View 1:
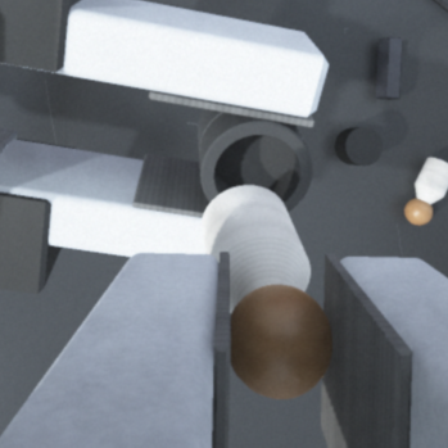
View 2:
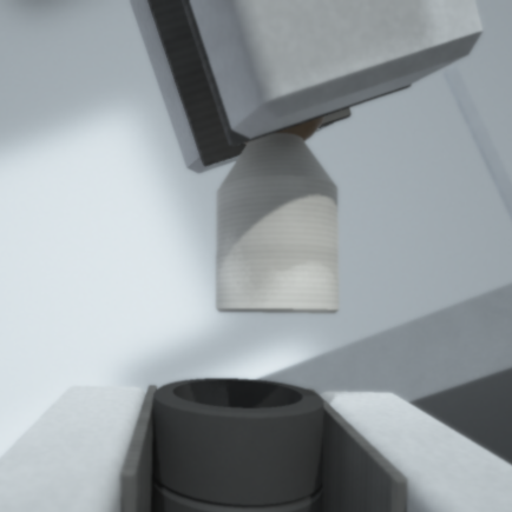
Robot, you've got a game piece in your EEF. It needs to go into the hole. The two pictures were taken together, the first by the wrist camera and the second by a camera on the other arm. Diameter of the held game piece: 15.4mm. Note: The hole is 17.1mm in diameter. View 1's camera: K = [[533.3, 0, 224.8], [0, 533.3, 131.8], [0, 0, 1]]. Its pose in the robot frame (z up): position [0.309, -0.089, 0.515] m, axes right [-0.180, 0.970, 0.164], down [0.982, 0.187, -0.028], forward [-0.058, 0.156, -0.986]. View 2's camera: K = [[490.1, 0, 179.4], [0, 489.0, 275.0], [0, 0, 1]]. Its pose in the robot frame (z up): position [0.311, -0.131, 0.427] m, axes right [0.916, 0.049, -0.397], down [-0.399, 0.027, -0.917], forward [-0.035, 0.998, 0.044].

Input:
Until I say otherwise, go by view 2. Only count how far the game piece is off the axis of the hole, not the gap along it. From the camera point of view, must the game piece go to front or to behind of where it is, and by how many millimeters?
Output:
To behind, 2 mm
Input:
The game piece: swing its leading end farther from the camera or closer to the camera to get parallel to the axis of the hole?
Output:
Farther
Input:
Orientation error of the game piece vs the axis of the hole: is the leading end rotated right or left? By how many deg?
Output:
Right, 1 degree
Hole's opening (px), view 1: (257, 174)
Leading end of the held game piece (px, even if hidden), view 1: (244, 222)
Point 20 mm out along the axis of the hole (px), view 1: (273, 231)
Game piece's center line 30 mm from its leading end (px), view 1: (281, 349)
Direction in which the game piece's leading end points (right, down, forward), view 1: [-0.12, -0.38, 0.92]
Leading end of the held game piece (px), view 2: (275, 312)
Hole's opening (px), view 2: (236, 392)
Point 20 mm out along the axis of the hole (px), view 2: (239, 242)
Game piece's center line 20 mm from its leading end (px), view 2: (275, 159)
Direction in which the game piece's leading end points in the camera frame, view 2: [-0.01, 1.00, -0.07]
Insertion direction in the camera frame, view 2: [-0.02, 1.00, -0.03]
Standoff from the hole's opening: 11 mm
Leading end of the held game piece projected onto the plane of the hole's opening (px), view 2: (274, 397)
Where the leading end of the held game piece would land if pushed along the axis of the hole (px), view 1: (238, 192)
